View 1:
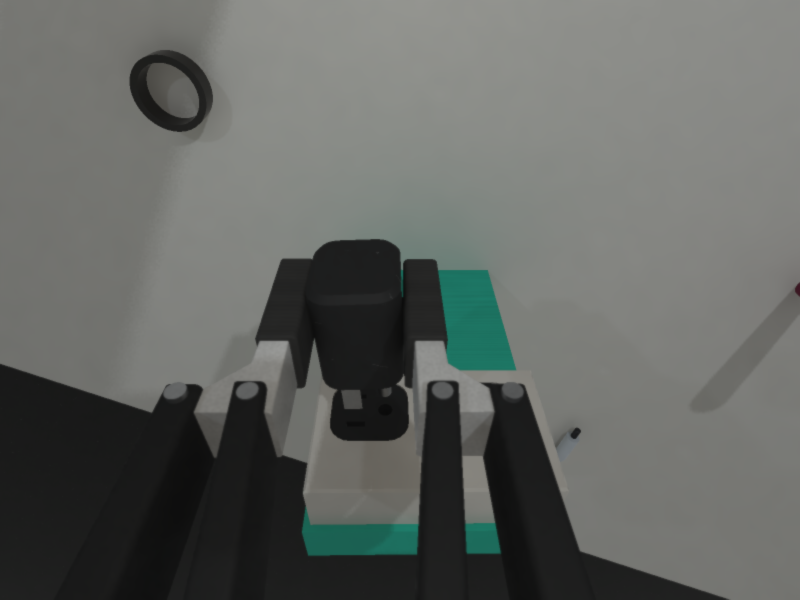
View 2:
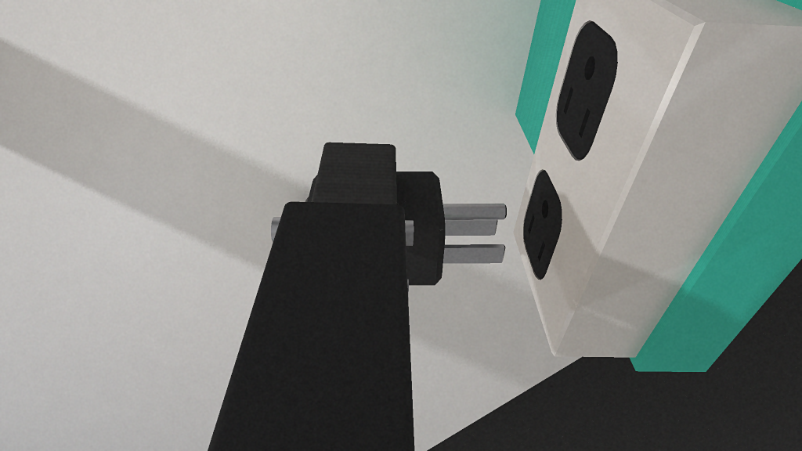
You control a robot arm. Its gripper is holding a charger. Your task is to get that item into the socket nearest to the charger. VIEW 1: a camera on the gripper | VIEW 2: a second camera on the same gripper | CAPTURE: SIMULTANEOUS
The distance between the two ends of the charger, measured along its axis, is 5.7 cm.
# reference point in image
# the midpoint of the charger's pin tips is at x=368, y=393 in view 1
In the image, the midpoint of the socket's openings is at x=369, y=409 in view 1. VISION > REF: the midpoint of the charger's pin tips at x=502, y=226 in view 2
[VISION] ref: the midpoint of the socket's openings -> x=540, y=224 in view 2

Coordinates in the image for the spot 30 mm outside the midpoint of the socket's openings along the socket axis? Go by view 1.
x=367, y=355

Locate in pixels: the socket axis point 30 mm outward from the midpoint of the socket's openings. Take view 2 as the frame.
x=442, y=222

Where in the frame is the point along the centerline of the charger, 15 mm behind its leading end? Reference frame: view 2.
x=452, y=227

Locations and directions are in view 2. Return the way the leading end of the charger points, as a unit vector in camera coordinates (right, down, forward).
[1.00, -0.01, 0.01]

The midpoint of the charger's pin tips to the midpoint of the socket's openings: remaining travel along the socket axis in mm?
12 mm

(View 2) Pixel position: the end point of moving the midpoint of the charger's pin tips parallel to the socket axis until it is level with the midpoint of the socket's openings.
x=541, y=227

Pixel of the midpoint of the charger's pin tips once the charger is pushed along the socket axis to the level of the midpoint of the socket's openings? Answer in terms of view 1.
x=369, y=412

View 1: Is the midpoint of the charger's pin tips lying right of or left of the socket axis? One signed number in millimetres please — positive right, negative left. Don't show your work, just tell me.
0

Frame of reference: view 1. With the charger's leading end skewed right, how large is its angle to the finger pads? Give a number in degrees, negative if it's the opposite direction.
3

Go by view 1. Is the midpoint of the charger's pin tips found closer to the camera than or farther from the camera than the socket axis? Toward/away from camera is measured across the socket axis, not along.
Closer

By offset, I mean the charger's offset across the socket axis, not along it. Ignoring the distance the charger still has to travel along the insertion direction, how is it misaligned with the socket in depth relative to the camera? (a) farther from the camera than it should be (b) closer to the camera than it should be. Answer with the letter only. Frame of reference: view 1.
b
